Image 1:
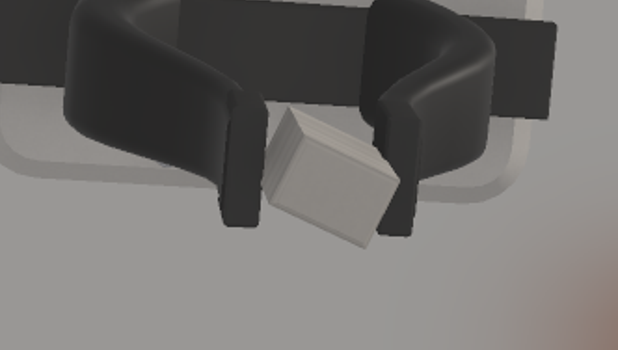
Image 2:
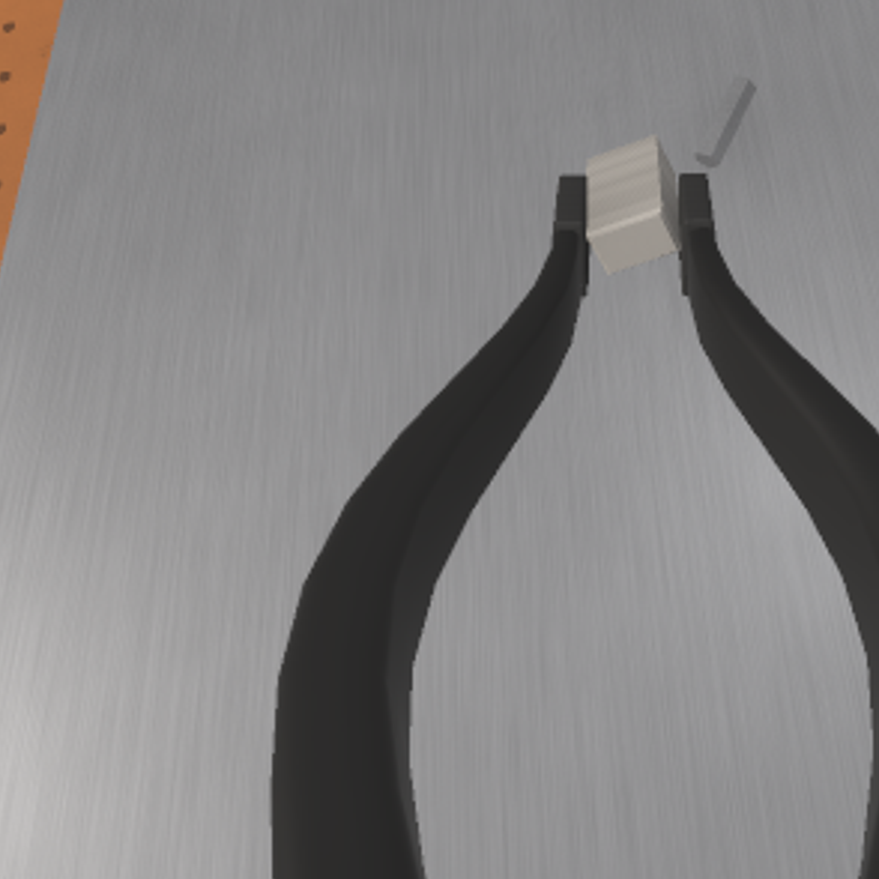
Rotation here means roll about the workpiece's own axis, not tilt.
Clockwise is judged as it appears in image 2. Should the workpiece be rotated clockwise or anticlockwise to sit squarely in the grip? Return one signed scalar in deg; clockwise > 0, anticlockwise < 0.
+22.0

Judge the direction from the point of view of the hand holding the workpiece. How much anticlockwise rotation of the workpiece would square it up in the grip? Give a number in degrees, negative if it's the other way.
-22.0

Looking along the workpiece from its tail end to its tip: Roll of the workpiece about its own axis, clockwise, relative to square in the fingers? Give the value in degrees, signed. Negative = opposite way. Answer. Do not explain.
-22.0
